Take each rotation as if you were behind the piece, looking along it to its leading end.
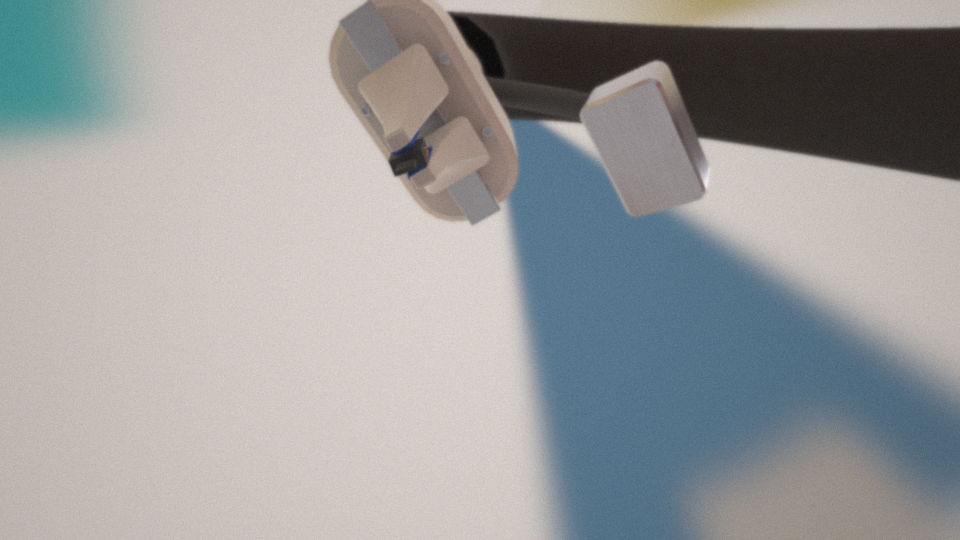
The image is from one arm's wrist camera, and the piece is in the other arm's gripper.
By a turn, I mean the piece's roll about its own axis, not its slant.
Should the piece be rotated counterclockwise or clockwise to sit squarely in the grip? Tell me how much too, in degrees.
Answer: Clockwise, 11 degrees

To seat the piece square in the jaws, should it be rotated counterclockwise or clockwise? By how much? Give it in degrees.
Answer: Clockwise, 11 degrees

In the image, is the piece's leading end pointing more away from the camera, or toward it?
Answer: Toward
